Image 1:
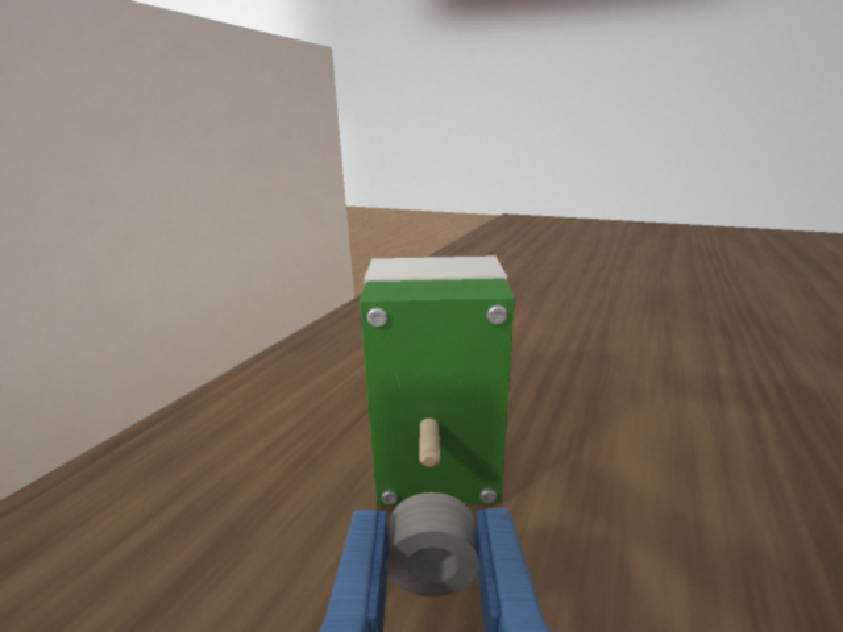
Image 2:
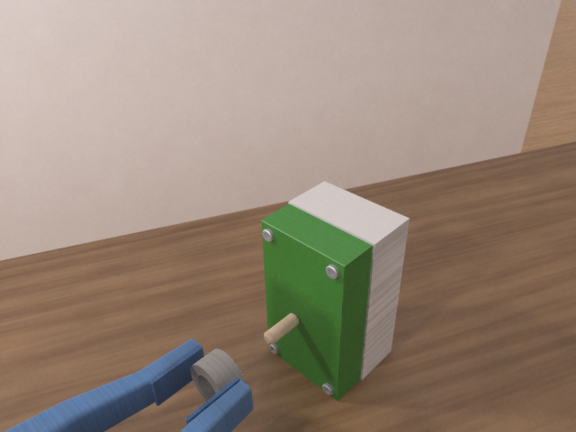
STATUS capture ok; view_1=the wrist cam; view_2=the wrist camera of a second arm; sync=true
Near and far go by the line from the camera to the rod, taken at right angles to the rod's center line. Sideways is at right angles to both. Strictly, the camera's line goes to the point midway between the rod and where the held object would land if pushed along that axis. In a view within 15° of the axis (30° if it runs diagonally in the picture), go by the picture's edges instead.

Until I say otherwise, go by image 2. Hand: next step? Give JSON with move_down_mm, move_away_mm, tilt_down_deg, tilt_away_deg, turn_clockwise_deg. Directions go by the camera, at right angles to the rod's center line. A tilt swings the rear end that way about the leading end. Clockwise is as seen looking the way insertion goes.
{"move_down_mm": -0.5, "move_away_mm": -0.5, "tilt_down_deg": 0, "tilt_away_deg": 1, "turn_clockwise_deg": 0}
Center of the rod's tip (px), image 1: (429, 461)
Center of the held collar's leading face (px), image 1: (431, 524)
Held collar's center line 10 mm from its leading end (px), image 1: (432, 557)
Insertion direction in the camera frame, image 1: [0.00, -0.39, 0.92]
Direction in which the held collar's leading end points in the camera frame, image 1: [0.00, -0.38, 0.92]
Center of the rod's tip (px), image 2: (267, 339)
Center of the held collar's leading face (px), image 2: (229, 370)
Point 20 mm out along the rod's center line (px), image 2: (234, 365)
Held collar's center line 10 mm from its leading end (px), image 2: (210, 384)
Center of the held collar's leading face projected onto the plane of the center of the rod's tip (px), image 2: (267, 341)
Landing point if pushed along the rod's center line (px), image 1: (430, 463)
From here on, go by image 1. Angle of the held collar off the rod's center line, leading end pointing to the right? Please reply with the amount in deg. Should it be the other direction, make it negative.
0
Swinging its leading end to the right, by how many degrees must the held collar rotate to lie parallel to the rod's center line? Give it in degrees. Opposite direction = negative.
0
